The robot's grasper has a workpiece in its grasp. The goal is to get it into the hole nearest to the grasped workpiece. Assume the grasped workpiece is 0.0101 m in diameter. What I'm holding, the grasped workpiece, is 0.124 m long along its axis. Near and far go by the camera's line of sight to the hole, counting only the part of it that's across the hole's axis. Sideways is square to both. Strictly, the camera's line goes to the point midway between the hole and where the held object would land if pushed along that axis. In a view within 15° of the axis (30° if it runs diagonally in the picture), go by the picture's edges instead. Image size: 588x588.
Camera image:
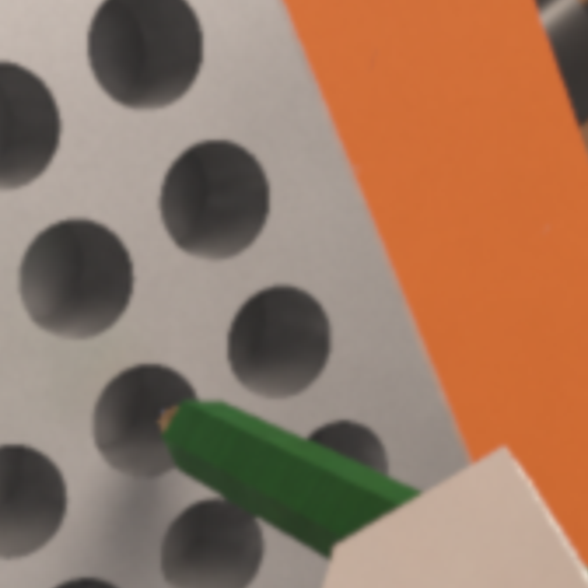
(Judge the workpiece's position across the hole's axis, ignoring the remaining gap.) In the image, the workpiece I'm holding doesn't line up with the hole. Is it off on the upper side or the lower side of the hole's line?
upper
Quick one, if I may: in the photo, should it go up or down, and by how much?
Down, 1.5 mm
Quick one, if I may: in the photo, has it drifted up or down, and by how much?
Up, 1.5 mm
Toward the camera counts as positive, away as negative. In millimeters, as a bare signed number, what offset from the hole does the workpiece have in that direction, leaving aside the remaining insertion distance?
-1.0
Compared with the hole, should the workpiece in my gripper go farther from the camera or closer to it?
It should go closer to the camera.
